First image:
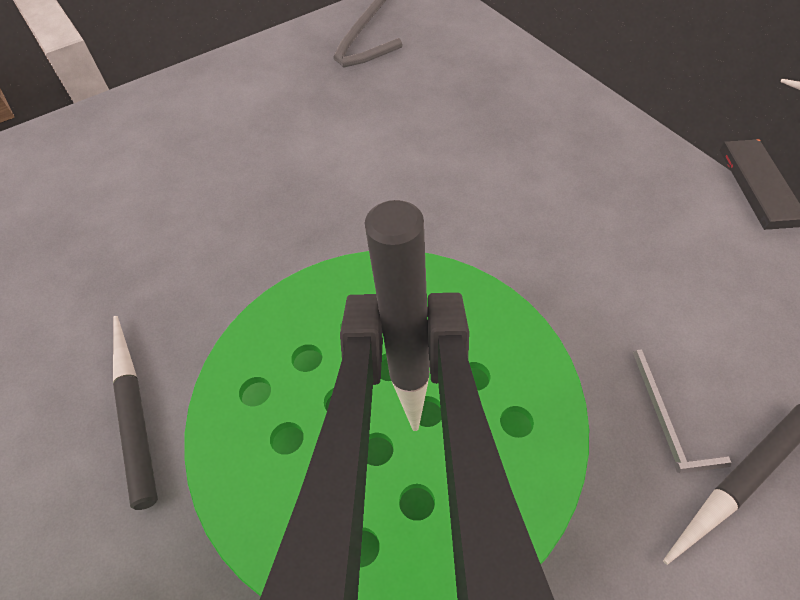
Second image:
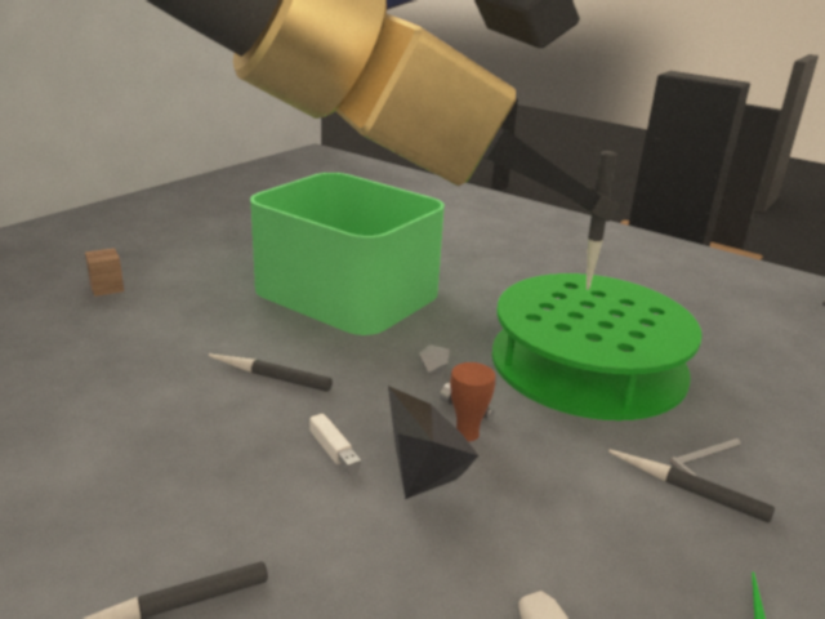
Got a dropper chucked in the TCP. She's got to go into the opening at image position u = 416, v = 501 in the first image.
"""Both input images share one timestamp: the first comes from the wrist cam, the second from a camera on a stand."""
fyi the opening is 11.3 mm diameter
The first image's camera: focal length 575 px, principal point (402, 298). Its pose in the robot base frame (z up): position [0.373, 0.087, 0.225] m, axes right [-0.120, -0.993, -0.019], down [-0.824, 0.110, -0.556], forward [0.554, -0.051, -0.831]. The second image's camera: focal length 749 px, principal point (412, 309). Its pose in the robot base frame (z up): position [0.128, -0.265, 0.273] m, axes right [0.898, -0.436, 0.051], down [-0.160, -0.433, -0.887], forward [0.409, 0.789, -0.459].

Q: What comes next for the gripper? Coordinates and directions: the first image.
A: Tilt the dropper's top 2° right, pivoting on its bottom. Move the dropper 14.0 mm toward the camera. Then push it straight in.
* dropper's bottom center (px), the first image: (415, 428)
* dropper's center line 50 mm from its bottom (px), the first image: (406, 342)
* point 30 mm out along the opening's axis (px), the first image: (417, 472)
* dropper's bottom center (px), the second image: (587, 289)
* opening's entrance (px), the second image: (563, 327)
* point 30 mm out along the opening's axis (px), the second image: (569, 286)
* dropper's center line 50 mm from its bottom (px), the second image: (598, 216)
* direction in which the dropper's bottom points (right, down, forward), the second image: [-0.04, 0.90, 0.42]
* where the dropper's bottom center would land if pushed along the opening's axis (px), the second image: (581, 324)
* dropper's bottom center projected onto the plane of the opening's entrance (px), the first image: (415, 457)
